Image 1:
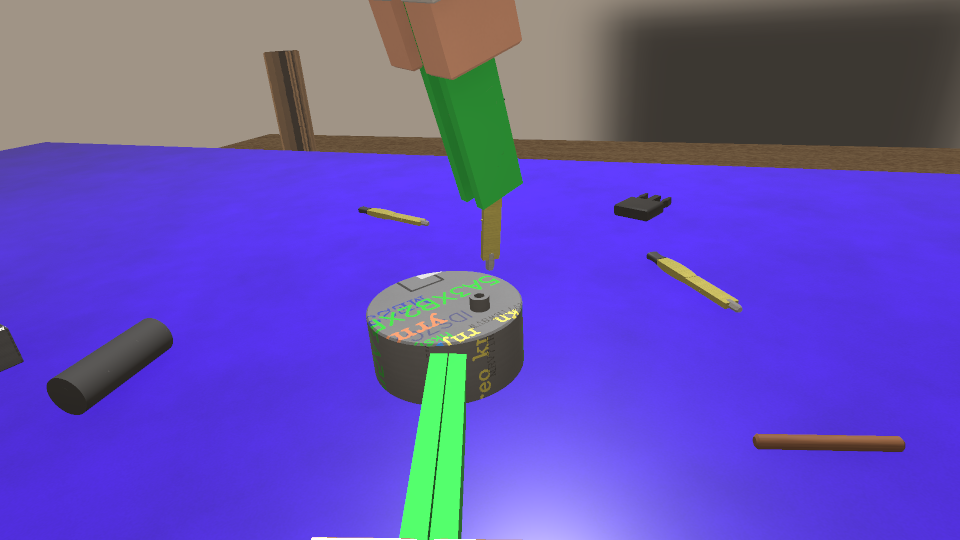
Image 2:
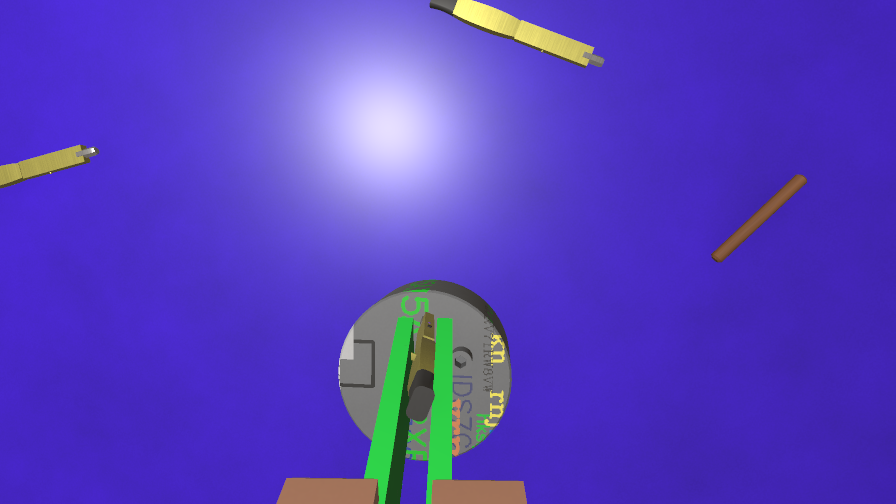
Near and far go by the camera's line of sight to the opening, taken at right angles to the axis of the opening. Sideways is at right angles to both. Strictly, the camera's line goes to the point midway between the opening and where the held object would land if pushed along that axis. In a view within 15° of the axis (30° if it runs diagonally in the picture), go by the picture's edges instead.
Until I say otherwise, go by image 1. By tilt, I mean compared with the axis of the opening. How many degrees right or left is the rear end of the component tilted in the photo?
4° right.
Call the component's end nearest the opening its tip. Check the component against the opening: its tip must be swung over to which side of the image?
Right
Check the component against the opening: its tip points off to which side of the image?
Left
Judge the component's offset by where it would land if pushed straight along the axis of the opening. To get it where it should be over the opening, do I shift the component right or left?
left
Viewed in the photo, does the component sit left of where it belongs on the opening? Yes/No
No
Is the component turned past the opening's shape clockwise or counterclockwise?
clockwise
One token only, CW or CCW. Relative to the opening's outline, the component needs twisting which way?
CCW
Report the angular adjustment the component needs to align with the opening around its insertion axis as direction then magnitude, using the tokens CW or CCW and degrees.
CCW 21
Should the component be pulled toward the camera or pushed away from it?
pulled
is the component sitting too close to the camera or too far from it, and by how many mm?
too far from the camera, 19.3 mm
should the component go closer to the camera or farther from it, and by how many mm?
closer to the camera, 19.3 mm
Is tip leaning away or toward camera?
away
